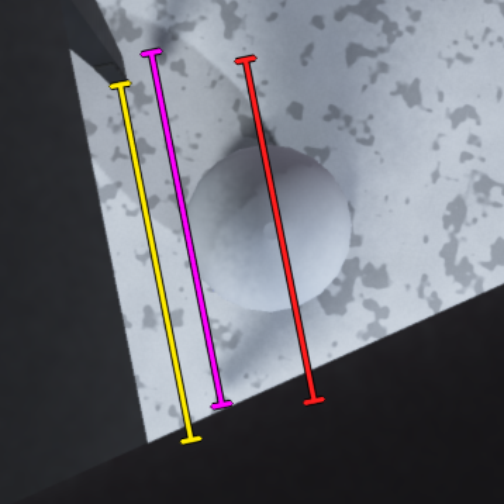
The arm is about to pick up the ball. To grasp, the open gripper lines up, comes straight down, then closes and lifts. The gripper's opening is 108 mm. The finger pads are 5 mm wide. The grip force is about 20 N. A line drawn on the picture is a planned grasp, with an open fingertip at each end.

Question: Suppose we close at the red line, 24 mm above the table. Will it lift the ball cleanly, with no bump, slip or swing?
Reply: Yes.
